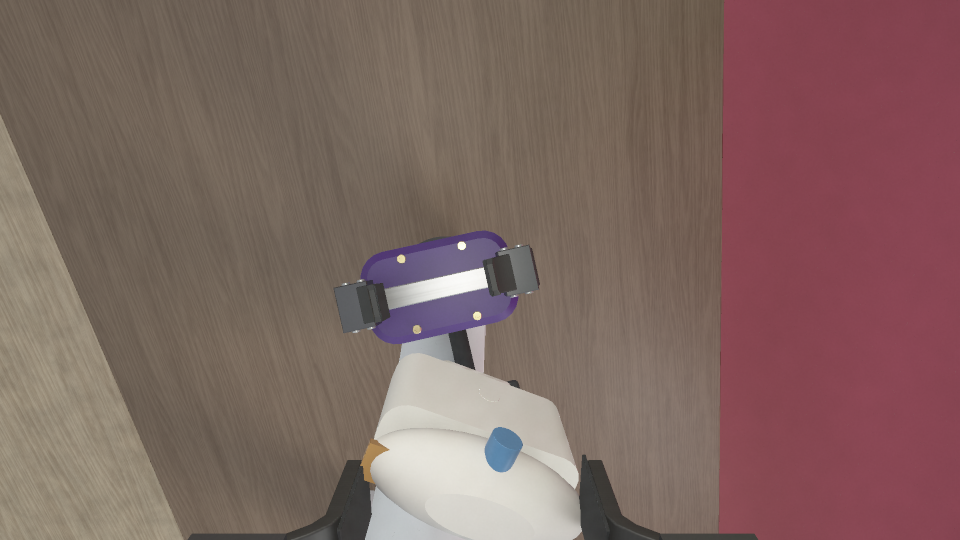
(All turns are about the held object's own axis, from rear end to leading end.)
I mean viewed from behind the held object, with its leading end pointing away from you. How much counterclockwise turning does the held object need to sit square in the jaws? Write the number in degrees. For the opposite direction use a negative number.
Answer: 23.1

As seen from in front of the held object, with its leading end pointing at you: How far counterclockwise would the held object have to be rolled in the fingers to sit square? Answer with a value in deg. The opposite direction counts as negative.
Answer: -23.1

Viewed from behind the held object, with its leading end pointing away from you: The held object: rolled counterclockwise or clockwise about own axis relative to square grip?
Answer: Clockwise

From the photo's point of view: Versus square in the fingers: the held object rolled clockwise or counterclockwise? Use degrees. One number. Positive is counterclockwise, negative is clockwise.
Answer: -23.1

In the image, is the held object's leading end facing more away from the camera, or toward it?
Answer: Away
